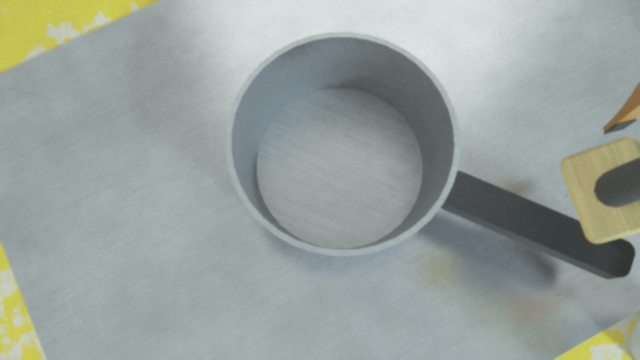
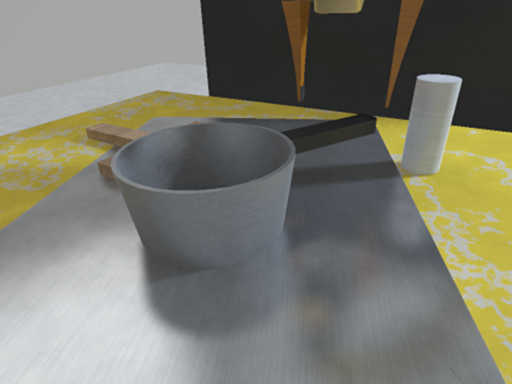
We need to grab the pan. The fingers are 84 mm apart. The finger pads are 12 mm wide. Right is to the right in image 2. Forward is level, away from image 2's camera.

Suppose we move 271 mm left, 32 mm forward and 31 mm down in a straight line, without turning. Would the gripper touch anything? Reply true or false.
false
